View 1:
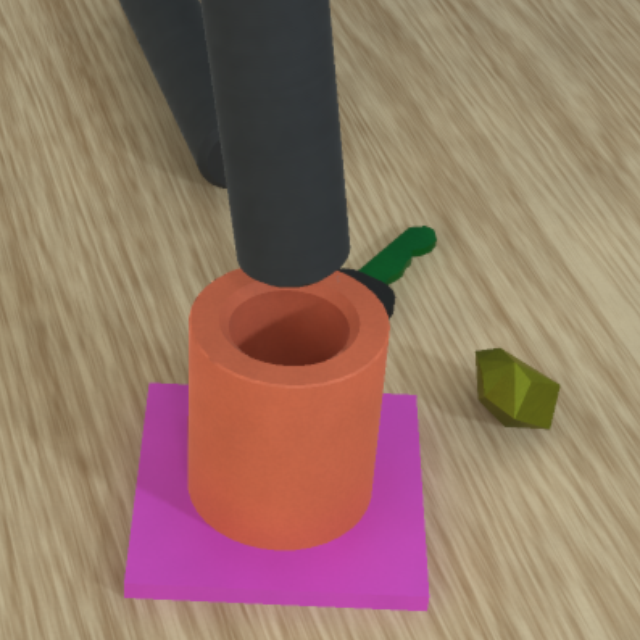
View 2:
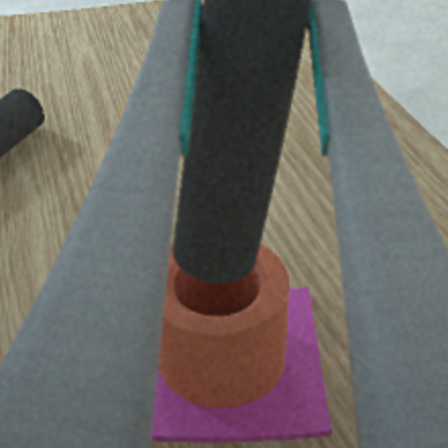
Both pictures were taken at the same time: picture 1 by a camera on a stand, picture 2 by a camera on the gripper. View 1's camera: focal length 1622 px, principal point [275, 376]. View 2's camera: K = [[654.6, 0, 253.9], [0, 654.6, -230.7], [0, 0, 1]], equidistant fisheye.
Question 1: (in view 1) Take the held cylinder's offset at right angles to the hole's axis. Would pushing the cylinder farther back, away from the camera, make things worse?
Yes
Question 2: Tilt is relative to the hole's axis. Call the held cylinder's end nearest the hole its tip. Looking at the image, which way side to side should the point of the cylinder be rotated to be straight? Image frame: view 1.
Left
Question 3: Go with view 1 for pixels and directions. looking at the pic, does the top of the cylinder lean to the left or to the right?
left
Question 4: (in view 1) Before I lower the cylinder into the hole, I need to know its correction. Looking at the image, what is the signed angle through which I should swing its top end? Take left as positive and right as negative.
-8°
